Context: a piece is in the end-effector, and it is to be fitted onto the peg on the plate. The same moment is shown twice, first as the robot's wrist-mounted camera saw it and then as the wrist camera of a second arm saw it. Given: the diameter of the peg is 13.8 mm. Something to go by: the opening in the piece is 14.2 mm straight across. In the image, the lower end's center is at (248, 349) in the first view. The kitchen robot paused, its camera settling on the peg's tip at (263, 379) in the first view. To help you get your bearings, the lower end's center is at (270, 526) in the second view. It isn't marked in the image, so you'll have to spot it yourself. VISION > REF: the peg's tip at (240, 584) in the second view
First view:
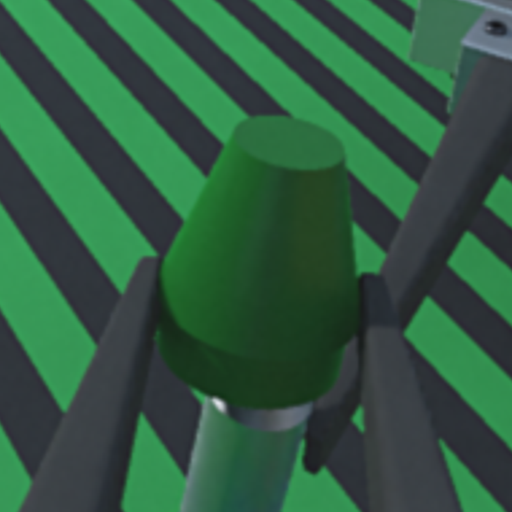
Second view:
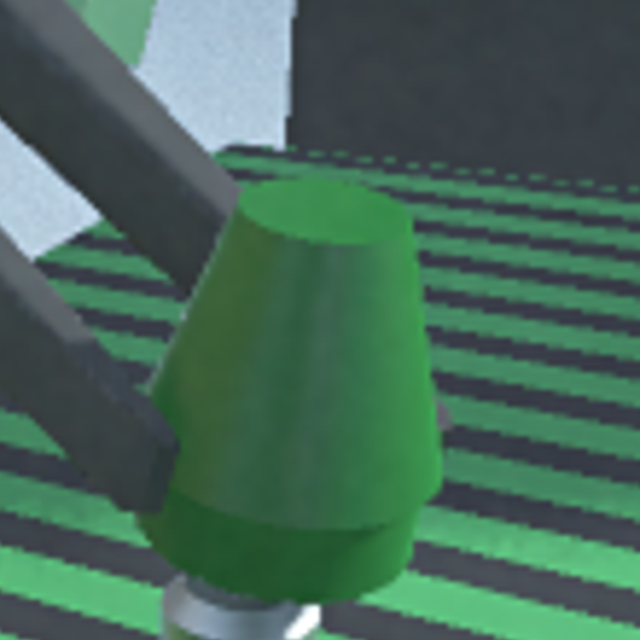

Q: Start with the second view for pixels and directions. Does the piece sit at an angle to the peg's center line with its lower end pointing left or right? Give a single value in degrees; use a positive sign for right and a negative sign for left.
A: -5
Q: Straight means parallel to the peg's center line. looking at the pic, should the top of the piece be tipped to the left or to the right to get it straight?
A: left
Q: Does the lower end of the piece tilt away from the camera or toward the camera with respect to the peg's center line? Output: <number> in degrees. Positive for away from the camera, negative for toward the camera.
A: 5
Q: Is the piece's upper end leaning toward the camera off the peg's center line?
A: yes
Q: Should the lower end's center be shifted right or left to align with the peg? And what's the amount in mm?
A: left, 2.3 mm
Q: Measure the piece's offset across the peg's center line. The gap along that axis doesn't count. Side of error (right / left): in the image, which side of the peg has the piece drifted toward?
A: Right
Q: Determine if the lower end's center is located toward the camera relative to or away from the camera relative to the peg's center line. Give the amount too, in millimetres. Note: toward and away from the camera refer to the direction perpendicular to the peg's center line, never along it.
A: away, 1.9 mm
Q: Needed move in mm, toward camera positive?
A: 1.9 mm
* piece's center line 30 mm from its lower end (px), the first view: (288, 143)
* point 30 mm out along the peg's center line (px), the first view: (310, 196)
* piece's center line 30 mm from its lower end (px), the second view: (323, 211)
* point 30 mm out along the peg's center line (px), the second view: (258, 261)
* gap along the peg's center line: 4.9 mm
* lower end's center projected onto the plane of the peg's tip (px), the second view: (267, 576)
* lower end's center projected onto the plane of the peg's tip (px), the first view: (241, 377)
